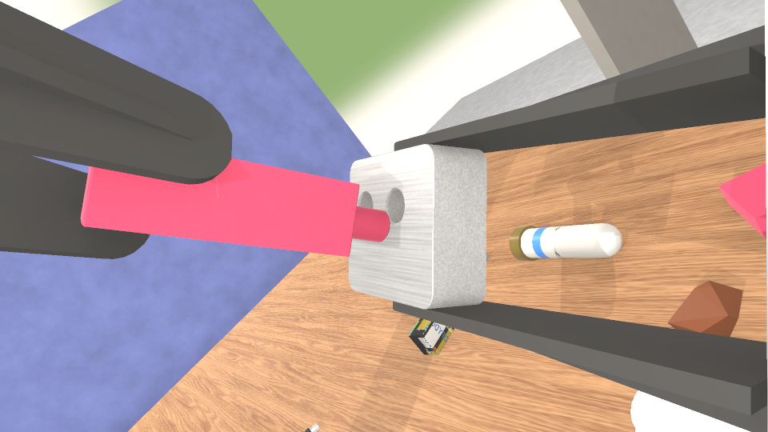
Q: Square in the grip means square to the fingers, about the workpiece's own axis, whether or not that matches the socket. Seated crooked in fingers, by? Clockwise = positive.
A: +26°

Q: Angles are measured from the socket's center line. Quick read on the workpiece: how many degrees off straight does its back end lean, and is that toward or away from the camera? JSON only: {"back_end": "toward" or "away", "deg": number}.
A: {"back_end": "toward", "deg": 2}

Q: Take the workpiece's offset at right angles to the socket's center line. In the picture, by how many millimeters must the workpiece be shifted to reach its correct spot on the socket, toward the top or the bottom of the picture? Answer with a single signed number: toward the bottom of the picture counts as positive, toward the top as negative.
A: -5.0 mm

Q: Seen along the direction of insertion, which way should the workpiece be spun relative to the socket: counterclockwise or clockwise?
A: It should be spun counterclockwise.

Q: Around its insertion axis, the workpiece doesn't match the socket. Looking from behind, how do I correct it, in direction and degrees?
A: Counter-clockwise by 2°

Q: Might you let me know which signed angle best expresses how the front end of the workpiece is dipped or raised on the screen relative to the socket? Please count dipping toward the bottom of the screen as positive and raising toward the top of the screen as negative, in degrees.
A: +7°

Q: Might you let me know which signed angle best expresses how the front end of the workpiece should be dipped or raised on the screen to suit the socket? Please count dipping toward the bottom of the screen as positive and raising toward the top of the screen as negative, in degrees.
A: -7°

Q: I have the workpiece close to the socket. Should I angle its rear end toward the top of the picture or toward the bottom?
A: Bottom
